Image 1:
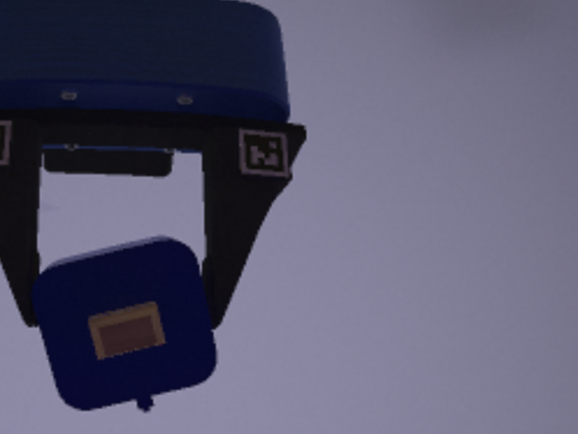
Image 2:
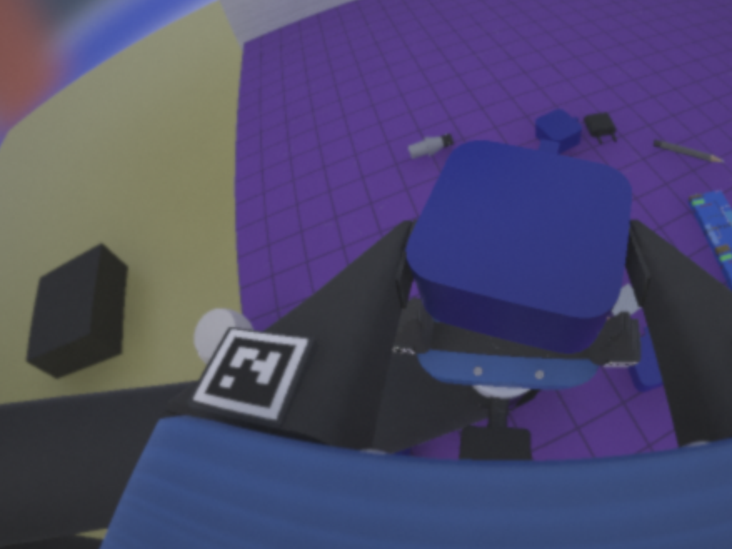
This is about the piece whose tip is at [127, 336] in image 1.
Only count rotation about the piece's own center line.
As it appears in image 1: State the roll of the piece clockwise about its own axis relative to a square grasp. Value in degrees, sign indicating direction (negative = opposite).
-15
